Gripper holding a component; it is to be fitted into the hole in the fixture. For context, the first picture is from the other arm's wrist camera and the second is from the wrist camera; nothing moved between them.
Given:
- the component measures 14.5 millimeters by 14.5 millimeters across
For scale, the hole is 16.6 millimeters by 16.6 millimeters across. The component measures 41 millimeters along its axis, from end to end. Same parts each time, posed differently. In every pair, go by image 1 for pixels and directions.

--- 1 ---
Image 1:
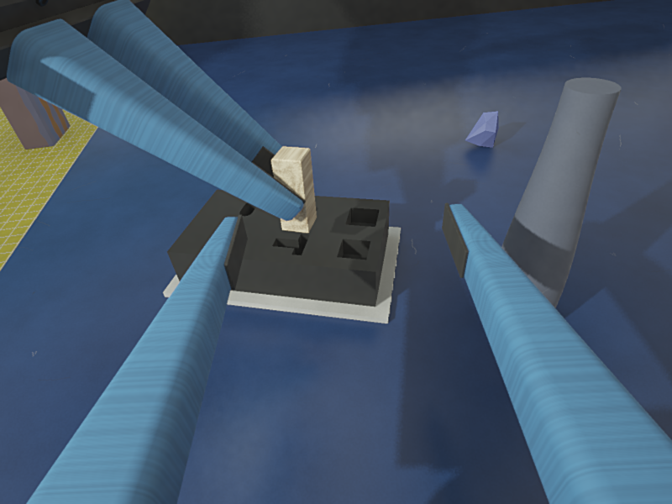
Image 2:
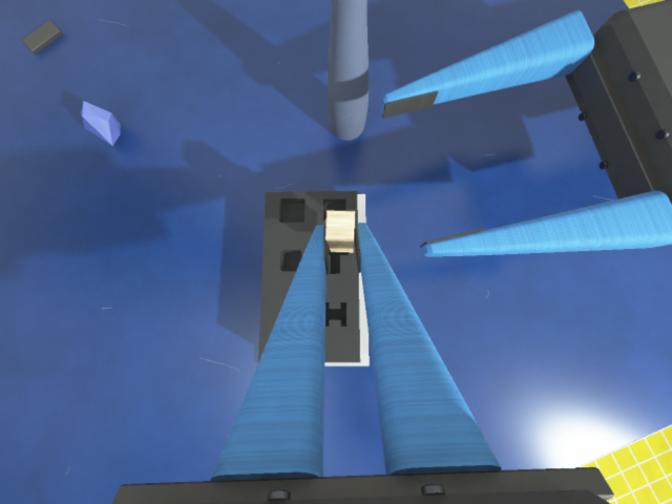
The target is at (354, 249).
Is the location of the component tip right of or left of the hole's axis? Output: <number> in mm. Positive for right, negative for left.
-28.5
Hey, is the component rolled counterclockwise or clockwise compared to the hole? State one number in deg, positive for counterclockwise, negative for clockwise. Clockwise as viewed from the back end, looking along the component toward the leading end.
-3
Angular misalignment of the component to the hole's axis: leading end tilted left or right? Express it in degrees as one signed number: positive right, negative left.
-1
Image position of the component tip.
(299, 224)

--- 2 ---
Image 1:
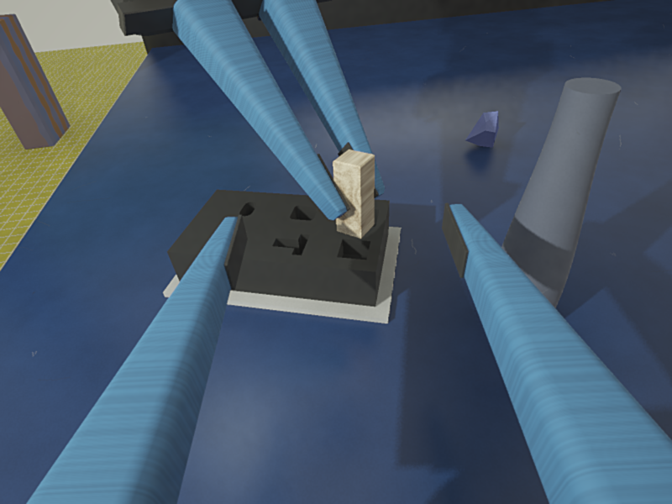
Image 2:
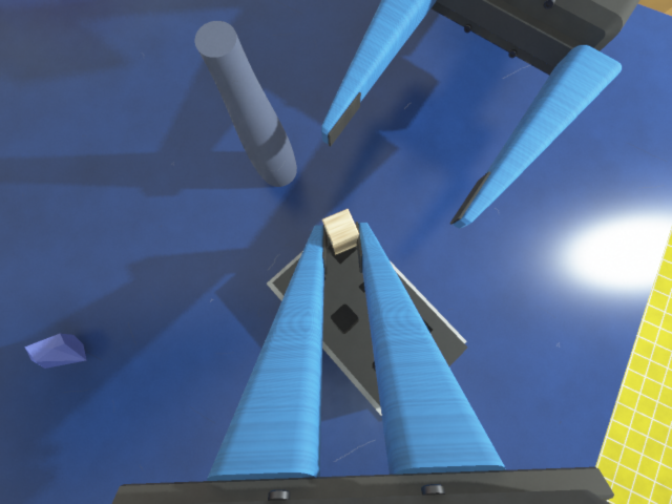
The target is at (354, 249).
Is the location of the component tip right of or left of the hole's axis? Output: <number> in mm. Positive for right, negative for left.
1.3
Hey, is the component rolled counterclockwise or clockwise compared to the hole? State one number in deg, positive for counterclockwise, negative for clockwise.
-20
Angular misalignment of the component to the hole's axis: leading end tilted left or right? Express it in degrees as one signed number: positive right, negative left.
0
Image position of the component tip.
(355, 228)

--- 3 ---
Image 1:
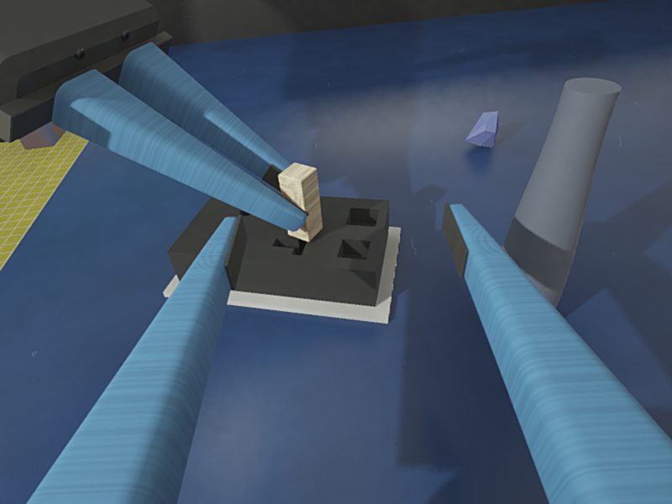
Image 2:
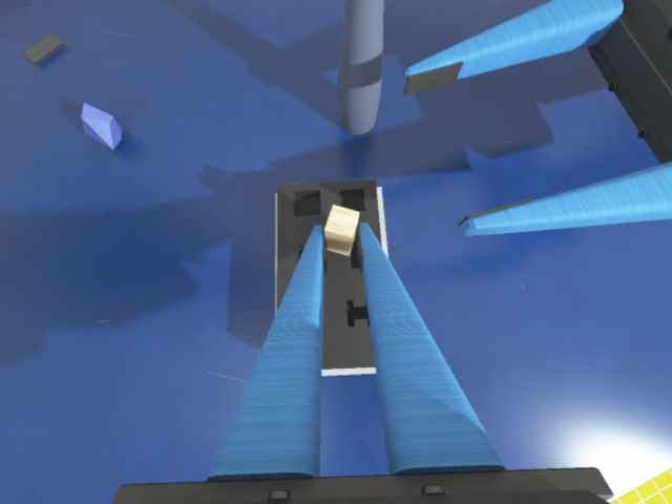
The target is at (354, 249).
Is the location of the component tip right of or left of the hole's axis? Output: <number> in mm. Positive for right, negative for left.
-27.0
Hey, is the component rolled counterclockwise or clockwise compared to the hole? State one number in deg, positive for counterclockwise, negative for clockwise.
-20
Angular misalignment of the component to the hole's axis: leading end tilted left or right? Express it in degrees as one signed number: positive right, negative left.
0
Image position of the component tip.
(305, 231)

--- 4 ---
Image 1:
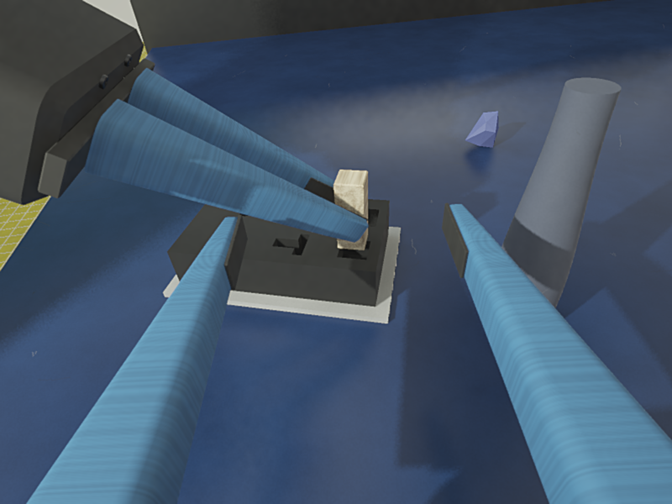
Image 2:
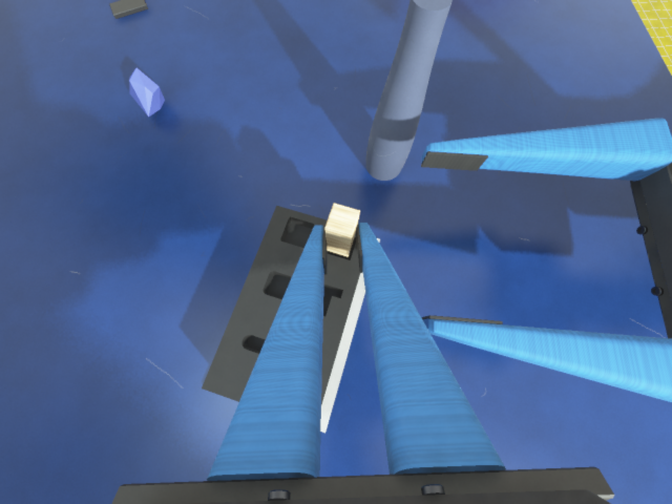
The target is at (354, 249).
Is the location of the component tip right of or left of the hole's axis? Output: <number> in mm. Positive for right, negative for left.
-0.3
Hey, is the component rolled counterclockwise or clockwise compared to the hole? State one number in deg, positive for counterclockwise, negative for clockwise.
0
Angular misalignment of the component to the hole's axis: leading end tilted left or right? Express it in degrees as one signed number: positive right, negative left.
0
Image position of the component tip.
(353, 241)

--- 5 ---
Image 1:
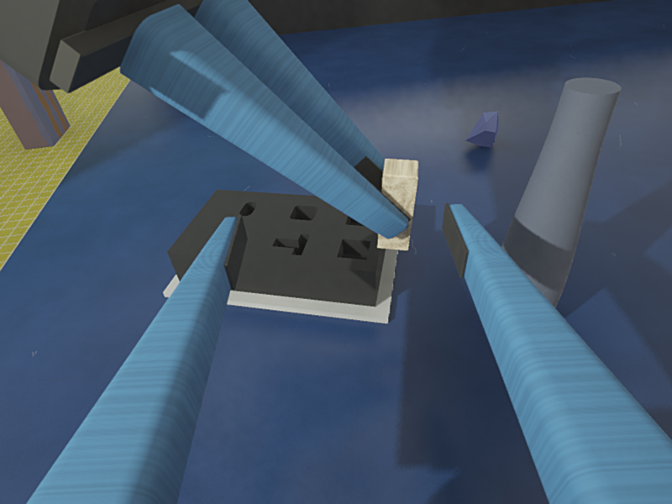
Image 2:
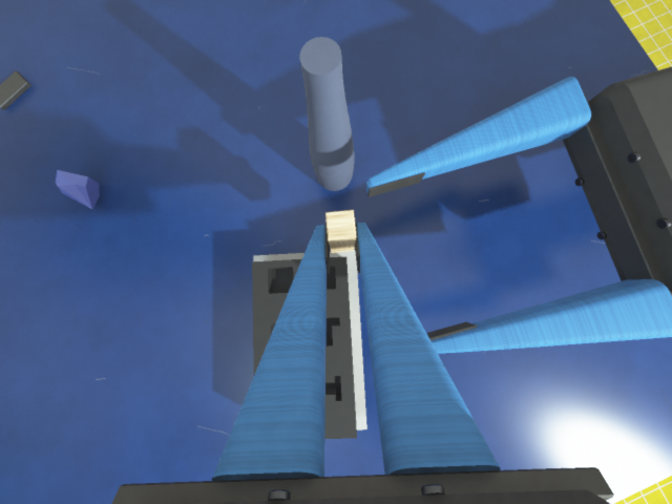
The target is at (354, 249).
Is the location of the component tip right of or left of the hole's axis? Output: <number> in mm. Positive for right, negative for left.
20.6
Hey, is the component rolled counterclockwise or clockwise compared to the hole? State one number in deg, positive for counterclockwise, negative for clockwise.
3
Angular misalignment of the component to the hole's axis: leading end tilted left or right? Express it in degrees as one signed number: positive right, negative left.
-3
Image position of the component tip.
(393, 240)
